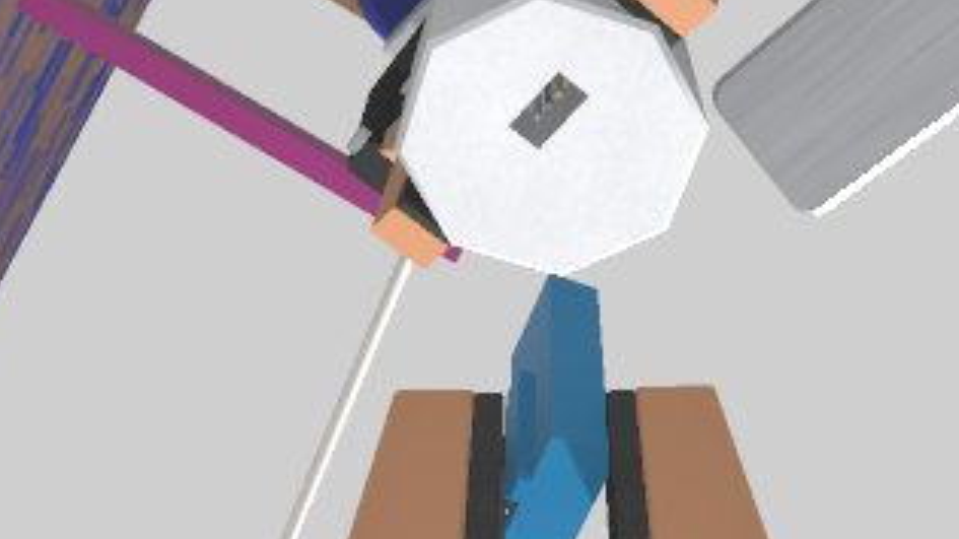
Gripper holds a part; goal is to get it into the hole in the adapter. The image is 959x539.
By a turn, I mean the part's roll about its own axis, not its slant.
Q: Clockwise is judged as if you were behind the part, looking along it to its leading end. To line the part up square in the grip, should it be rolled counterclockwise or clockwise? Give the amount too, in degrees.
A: 22 degrees counterclockwise

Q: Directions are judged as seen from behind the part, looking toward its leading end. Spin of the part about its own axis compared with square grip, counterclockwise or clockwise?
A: Clockwise

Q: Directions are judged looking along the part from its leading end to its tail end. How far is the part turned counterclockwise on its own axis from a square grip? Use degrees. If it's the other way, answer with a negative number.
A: 22

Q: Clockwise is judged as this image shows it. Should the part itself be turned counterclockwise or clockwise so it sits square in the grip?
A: Counterclockwise
